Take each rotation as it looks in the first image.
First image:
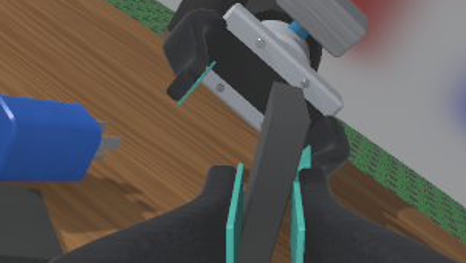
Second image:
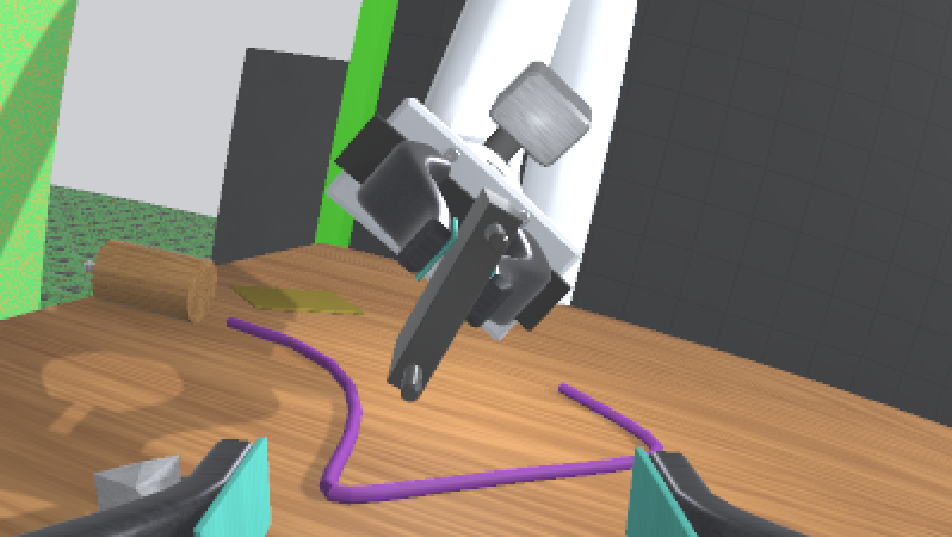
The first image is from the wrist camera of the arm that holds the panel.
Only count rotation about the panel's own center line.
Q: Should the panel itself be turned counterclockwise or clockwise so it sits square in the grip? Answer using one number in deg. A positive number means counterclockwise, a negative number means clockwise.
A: 13

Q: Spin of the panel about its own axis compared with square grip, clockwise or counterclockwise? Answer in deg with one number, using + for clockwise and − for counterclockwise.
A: 13
